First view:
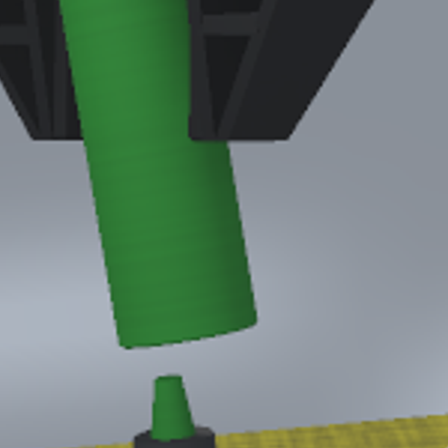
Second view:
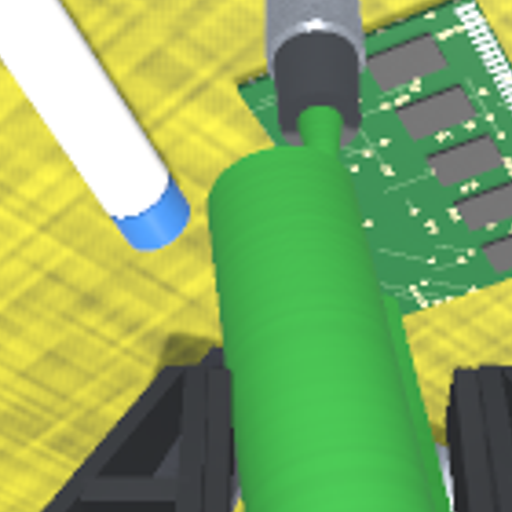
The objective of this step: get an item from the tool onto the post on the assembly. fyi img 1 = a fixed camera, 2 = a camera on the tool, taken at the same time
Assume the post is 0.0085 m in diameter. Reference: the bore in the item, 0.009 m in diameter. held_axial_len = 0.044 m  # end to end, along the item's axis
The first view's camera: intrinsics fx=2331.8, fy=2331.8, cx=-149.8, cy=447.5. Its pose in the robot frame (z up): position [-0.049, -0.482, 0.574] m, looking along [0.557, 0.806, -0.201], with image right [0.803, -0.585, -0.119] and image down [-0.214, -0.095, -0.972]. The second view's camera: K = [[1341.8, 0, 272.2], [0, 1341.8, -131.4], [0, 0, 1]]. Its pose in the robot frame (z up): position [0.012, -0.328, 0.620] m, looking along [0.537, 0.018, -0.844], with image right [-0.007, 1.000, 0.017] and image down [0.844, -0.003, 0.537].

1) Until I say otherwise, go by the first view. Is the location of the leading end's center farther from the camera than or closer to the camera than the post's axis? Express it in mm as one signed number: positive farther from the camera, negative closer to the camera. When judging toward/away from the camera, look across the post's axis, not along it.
-3.2
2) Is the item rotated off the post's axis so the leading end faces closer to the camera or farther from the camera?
Closer
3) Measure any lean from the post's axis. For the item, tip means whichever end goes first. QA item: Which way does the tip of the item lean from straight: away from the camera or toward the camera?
The tip leans 5.1° toward the camera.
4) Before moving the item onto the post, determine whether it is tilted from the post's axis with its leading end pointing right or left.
Right
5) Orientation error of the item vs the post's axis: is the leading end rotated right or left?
Right
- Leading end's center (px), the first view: (188, 336)
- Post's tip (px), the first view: (168, 377)
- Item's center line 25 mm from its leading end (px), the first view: (142, 66)
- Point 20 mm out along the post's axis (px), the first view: (148, 165)
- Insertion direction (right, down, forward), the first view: [0.12, 0.97, 0.20]
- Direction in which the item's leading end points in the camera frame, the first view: [0.18, 0.98, 0.10]
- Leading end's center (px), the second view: (280, 197)
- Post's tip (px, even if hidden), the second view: (323, 165)
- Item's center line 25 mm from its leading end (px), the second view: (329, 460)
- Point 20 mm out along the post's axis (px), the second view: (335, 355)
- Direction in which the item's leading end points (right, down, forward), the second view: [-0.13, -0.54, 0.83]
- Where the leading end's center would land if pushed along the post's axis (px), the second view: (279, 161)
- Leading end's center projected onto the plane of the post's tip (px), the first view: (192, 381)
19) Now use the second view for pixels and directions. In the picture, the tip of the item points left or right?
left
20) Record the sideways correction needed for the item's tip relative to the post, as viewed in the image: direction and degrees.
Right, 6.6°
